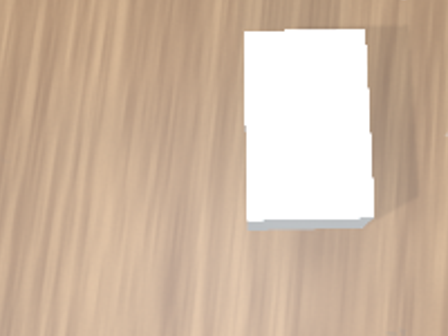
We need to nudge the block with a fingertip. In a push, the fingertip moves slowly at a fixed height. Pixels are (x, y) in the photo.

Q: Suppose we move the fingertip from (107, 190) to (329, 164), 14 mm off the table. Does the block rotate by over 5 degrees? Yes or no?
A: Yes

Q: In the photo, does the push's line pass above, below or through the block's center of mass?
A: Below it

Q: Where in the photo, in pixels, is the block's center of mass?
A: (304, 132)
